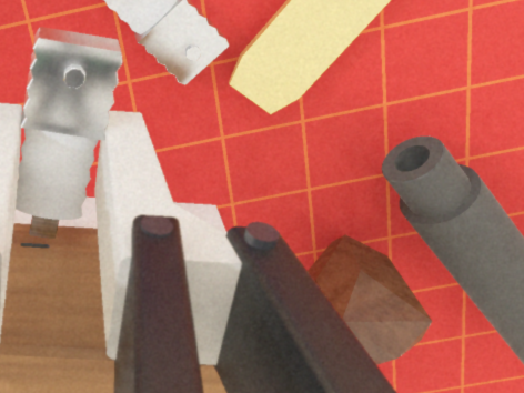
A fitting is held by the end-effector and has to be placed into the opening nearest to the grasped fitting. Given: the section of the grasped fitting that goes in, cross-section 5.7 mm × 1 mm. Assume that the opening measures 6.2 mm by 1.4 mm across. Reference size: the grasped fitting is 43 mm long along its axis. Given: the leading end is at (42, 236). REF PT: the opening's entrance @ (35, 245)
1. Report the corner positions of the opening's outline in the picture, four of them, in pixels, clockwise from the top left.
(20, 242), (49, 244), (49, 248), (20, 246)
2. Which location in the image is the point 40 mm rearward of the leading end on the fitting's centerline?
(76, 54)
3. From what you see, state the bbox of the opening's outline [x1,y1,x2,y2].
[20, 242, 49, 248]
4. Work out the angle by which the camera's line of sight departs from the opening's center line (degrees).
54.7°
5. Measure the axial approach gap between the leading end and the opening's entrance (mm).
1.7 mm
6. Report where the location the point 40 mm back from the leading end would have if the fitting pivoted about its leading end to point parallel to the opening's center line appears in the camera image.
(55, 54)
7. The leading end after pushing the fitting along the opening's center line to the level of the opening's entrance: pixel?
(41, 243)
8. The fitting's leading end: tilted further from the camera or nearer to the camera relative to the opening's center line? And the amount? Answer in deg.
nearer, 2.4°
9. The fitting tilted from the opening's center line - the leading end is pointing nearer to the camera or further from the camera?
nearer
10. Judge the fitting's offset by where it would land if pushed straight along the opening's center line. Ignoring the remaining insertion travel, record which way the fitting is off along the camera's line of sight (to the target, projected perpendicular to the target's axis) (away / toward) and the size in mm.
Away, 1.0 mm
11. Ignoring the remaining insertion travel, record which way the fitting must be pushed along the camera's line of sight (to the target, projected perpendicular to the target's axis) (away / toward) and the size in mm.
Toward, 1.0 mm
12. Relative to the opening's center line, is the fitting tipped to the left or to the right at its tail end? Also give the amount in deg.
right, 5.7°
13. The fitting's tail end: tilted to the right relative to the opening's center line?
yes
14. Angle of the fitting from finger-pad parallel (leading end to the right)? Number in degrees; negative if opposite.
-5.7
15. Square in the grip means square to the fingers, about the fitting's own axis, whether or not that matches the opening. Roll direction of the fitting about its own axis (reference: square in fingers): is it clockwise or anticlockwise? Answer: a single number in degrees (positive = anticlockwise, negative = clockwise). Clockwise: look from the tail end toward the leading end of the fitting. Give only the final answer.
0.1
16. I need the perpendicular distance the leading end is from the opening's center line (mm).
1.7 mm
